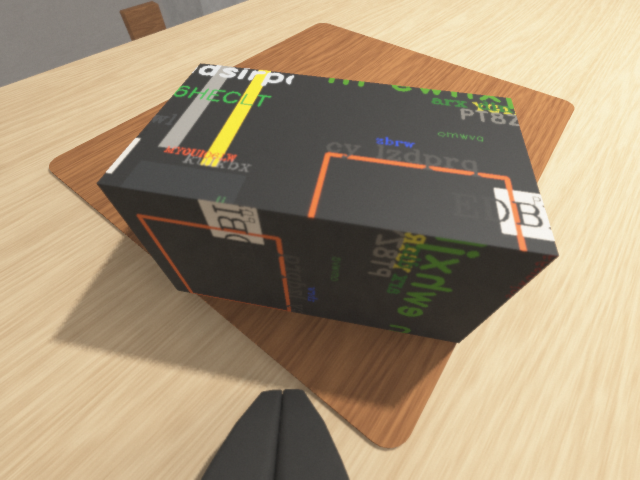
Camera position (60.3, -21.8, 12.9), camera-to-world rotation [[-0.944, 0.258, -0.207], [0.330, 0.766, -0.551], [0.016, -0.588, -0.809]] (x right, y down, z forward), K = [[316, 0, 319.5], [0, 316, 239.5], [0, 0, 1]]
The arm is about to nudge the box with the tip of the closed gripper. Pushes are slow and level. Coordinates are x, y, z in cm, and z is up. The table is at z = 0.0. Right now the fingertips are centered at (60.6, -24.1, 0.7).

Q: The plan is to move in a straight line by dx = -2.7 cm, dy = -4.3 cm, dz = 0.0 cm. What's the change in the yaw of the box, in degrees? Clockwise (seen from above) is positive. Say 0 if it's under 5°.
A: 0

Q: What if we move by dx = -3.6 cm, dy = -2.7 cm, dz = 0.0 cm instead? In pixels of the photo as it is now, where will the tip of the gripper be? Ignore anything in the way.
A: (348, 298)

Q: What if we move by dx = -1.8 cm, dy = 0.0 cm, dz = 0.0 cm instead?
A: (331, 378)

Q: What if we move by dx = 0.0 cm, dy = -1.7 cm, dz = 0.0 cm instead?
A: (271, 351)

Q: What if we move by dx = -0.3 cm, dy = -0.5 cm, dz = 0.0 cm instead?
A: (286, 378)

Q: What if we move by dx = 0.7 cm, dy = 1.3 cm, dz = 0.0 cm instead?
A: (273, 447)

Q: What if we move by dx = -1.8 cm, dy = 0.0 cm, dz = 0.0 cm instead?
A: (331, 378)
